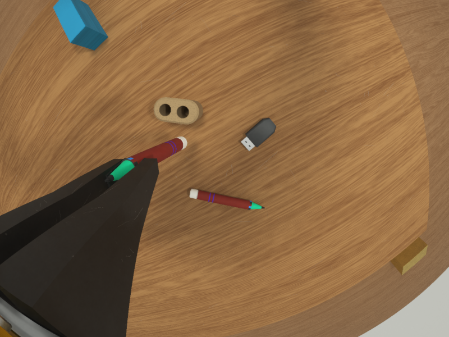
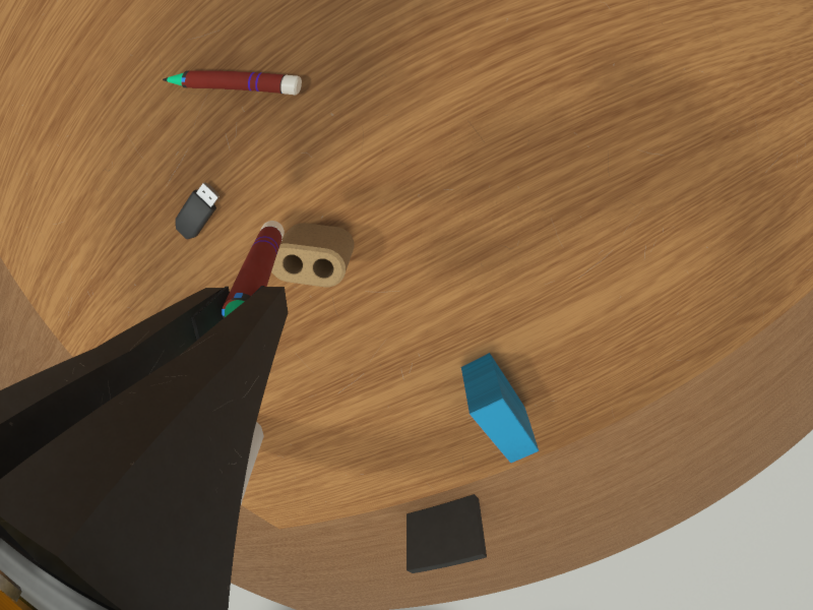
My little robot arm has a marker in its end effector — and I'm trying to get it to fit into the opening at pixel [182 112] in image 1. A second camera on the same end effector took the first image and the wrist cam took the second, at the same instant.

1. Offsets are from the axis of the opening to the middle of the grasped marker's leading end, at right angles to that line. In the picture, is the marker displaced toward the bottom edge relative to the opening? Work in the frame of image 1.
Yes
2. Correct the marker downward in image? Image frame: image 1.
No
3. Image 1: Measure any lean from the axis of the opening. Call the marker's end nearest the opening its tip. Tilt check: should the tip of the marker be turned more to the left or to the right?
left
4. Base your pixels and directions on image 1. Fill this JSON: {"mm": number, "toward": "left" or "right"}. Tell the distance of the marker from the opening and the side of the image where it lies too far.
{"mm": 1.6, "toward": "right"}
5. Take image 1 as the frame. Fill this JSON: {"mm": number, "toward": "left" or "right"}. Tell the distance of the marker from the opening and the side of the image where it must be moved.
{"mm": 1.6, "toward": "left"}
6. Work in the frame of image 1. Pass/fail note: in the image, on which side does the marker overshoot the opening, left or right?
Right
